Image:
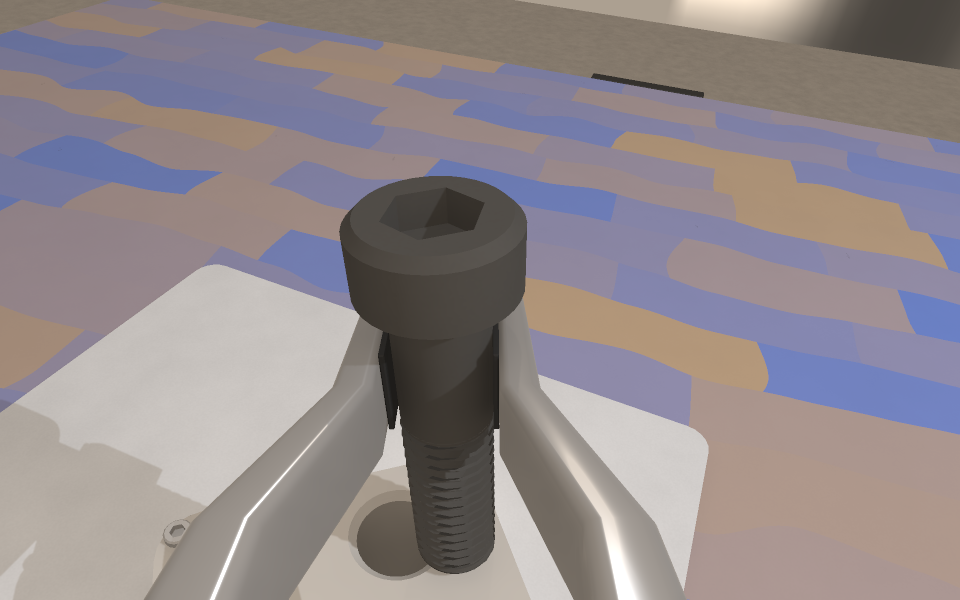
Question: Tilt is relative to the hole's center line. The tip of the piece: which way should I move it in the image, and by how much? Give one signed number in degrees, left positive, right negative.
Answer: 5°
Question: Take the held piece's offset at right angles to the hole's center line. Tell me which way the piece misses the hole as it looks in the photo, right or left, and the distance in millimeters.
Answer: Right, 14.5 millimeters
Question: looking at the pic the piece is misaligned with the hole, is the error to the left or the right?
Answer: to the right
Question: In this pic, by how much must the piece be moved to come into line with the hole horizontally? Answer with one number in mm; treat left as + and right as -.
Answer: +14.5 mm
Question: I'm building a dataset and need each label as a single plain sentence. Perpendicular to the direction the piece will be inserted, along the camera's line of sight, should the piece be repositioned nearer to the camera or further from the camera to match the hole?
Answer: It should be repositioned further from the camera.
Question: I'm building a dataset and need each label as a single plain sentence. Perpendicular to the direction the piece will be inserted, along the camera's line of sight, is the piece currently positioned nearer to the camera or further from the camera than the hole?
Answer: It is positioned nearer to the camera.
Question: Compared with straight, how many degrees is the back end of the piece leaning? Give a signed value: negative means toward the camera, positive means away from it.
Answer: +2°
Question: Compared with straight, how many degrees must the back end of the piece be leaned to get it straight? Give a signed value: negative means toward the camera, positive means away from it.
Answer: -2°
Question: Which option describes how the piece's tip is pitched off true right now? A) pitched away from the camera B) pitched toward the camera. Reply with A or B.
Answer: B
